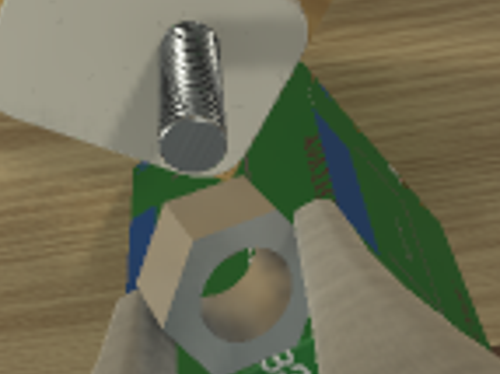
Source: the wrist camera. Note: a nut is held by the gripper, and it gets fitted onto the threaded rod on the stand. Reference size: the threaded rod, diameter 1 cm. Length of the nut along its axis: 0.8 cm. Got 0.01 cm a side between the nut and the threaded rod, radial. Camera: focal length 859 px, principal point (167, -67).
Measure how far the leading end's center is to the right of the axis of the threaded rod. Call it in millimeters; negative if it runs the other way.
1.9

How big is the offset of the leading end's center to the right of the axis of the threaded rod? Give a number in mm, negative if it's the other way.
1.9

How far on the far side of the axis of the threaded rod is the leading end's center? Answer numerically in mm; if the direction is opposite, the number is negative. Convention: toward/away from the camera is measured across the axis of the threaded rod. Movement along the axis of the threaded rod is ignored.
-5.1

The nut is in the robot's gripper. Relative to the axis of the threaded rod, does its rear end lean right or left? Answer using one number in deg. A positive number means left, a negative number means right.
-21.3

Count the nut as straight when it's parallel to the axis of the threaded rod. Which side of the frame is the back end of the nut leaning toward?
Right

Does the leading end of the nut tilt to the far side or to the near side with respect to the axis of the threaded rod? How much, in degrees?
far side, 13.3 degrees

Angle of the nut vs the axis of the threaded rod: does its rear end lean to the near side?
yes

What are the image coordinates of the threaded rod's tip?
(193, 146)

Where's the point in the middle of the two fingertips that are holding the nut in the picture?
(232, 266)

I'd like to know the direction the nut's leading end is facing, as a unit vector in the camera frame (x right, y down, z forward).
[-0.35, -0.16, 0.92]

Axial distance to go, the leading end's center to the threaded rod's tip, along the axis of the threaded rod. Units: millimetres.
24.9 mm

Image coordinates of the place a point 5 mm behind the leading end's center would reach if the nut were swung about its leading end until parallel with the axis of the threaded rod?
(216, 288)

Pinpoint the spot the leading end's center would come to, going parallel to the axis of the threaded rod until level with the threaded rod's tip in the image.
(205, 115)
